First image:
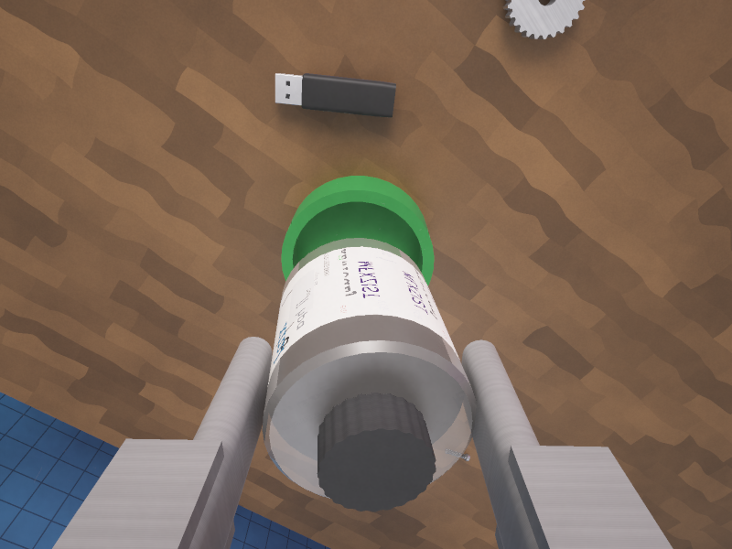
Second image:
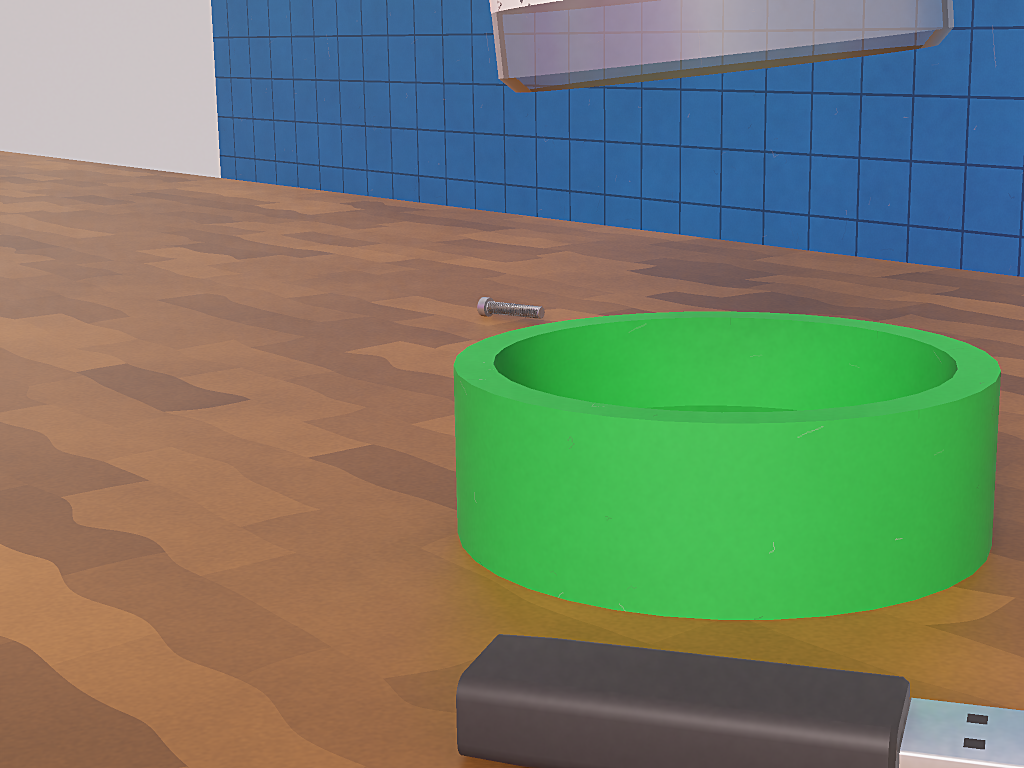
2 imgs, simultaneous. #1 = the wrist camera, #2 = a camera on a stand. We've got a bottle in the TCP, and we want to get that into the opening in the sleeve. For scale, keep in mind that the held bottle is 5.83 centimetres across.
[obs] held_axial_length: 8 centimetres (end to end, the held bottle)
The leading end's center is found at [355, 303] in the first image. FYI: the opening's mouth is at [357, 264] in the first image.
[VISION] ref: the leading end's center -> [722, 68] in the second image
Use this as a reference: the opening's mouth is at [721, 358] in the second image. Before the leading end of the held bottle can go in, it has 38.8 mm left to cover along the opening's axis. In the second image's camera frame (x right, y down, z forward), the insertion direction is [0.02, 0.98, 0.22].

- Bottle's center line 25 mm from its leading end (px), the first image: [360, 339]
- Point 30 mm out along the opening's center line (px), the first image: [355, 295]
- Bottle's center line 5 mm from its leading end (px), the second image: [719, 29]
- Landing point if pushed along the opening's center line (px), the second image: [719, 360]
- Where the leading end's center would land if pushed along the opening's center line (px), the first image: [357, 260]
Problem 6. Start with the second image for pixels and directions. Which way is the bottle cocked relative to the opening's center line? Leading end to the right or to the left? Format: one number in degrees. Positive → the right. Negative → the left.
6
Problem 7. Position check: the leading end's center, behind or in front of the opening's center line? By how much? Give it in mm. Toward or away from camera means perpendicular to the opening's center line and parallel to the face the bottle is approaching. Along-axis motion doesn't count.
In front, 1.6 mm
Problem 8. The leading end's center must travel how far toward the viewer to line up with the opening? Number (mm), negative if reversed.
-1.6
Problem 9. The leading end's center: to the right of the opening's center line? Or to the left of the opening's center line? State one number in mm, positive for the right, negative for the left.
-0.3
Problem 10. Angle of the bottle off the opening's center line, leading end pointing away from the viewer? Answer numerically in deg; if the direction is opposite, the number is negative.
0
